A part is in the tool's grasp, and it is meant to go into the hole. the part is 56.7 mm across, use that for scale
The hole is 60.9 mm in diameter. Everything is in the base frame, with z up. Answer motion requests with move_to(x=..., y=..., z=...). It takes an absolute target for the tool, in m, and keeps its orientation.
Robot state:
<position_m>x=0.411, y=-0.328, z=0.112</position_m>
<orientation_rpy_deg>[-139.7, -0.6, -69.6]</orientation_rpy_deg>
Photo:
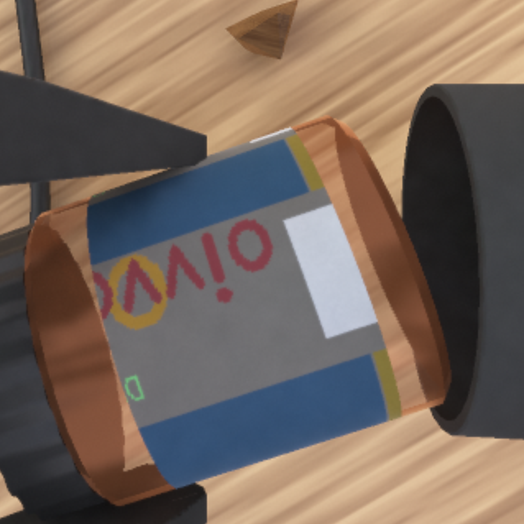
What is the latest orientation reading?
[-139.7, -0.6, -69.6]

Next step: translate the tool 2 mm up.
move_to(x=0.411, y=-0.328, z=0.114)
